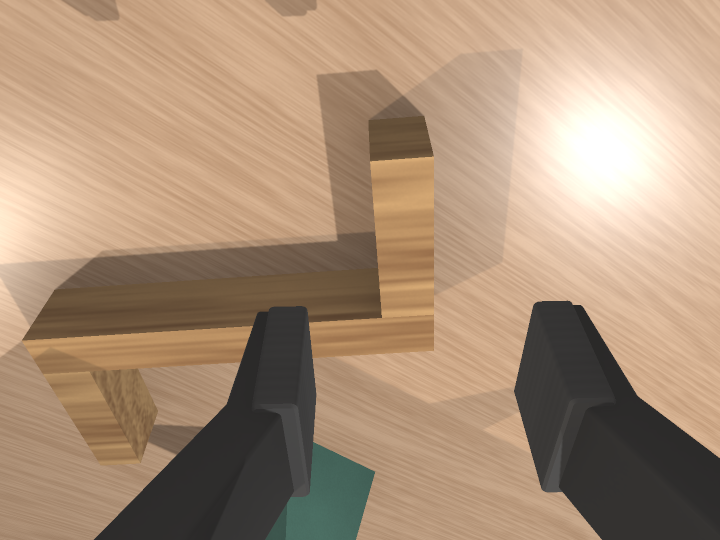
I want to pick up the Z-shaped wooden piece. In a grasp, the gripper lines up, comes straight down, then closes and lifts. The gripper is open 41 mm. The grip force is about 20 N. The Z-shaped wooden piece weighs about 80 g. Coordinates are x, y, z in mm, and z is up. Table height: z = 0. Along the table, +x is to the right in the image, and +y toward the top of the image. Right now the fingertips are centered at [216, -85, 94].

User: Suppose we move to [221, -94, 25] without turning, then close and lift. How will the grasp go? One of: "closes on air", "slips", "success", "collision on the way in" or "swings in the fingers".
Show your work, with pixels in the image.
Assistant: Open fingertips: [345, 203] and [481, 200]
Their height above the table: 25 mm
Way in: clear.
The fingers overlap it by 3 mm from their tips.
Width at the pads: 18 mm
Once gripped, the pads press on it head-on.
Weight: about 80 g
Center of mass: [236, 318], 82 mm horizontally from the middle of where it's gripped
The pads can hold that.
Answer: success
